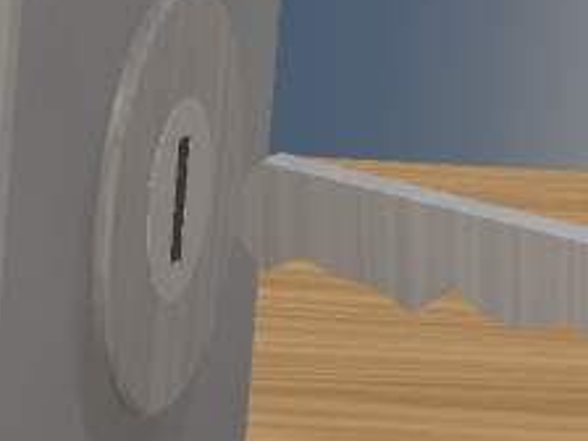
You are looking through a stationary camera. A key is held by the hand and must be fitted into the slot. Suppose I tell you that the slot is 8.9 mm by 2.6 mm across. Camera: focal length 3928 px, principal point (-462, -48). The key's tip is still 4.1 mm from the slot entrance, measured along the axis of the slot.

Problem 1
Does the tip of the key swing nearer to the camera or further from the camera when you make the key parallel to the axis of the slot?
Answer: nearer
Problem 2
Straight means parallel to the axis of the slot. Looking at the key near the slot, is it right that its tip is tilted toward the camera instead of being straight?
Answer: No
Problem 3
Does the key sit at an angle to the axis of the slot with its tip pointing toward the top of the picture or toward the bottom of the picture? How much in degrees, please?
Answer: up, 6 deg
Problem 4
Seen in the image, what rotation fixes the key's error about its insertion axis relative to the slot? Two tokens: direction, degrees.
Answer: clockwise 16
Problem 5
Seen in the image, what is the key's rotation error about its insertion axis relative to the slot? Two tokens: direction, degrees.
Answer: anticlockwise 16
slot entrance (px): (179, 199)
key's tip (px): (236, 204)
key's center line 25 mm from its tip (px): (553, 287)
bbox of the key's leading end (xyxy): [226, 182, 246, 226]
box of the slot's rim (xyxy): [169, 134, 190, 264]
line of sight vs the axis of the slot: 74 deg
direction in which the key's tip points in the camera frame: [-0.70, -0.17, 0.70]
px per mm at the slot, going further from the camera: 4.1
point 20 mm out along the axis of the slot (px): (465, 235)
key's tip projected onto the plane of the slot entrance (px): (179, 197)
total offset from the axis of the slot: 0.1 mm
